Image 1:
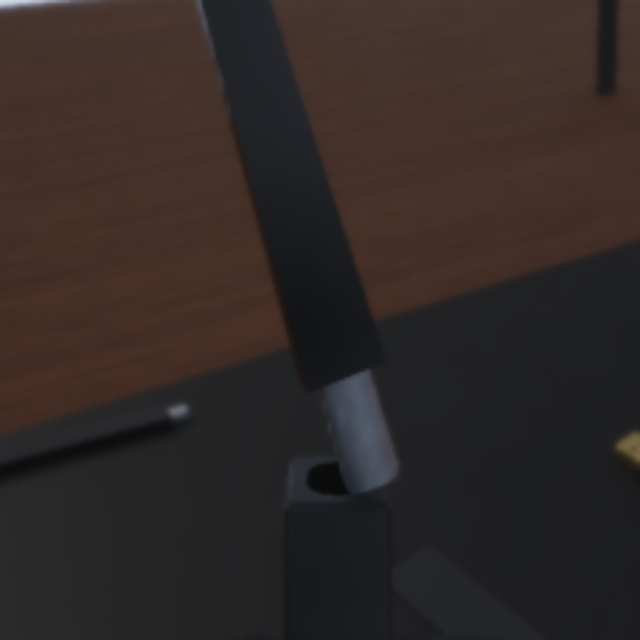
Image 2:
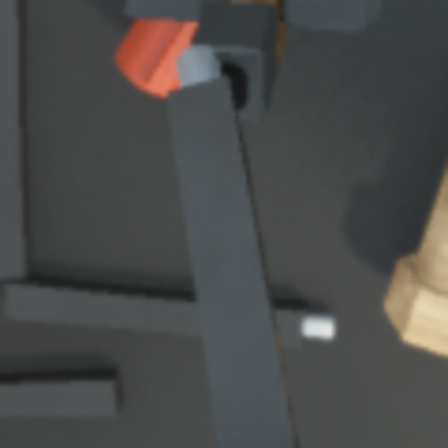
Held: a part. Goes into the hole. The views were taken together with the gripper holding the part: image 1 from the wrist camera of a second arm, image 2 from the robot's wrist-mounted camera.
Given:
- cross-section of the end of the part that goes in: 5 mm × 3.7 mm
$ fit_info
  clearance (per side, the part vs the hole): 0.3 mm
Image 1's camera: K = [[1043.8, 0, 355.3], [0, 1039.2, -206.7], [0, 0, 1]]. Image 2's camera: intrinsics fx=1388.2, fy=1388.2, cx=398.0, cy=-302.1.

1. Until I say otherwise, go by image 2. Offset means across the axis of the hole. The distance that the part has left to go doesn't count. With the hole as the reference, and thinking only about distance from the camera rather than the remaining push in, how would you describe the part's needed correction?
Further from the camera
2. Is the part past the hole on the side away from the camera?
No
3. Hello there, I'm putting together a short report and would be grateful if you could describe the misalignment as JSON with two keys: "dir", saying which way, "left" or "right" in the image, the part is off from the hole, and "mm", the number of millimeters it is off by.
{"dir": "left", "mm": 3.1}
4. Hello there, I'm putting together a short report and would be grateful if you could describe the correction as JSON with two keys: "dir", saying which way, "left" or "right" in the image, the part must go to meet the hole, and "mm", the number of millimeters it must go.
{"dir": "right", "mm": 3.1}
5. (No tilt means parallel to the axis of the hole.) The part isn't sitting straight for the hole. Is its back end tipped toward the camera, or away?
Away
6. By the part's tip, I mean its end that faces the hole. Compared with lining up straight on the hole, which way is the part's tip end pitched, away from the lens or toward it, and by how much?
Toward the lens, 2.9°
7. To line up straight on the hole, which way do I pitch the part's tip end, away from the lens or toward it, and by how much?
Away from the lens, 2.9°
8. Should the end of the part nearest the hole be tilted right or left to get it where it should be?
right
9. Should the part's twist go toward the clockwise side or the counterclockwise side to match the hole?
clockwise
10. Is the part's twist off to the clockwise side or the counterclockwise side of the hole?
counterclockwise
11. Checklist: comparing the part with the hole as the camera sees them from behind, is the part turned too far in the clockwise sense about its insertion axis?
No
